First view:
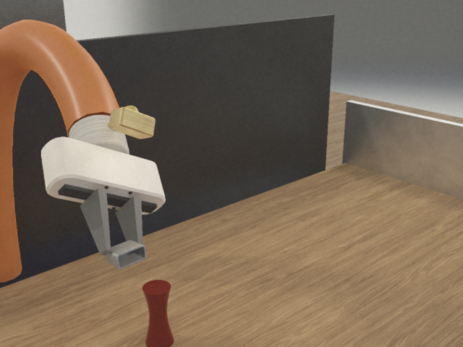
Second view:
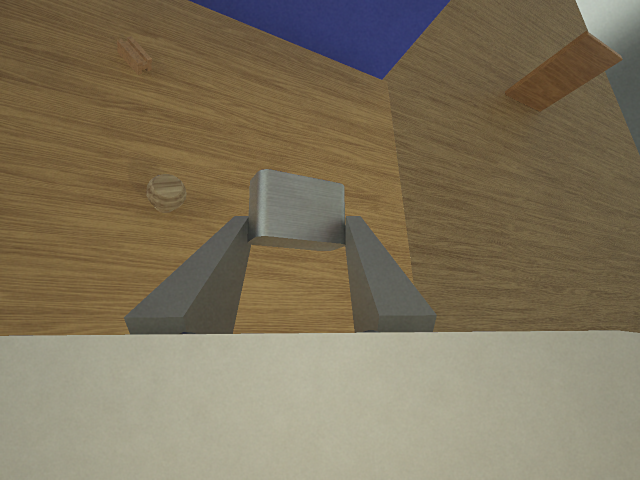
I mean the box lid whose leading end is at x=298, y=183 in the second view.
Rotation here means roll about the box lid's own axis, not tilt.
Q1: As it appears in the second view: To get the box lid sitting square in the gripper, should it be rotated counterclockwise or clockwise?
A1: Counterclockwise
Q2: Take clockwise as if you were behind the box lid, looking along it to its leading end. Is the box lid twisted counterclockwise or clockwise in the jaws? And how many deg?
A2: Clockwise, 26°
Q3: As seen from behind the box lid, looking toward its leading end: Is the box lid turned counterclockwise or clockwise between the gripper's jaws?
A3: Clockwise
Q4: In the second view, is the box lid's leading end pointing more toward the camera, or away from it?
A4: Away
